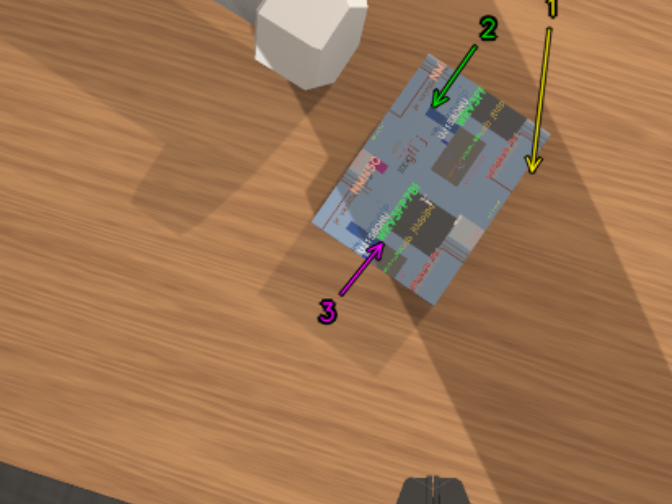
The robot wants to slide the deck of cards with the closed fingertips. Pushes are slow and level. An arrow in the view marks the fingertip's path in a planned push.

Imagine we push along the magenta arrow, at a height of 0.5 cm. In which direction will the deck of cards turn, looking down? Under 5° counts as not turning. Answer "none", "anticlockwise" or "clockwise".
none

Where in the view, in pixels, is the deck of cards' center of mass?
(431, 182)

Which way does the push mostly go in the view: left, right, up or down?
up

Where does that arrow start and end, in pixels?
From (341, 294) to (381, 244)
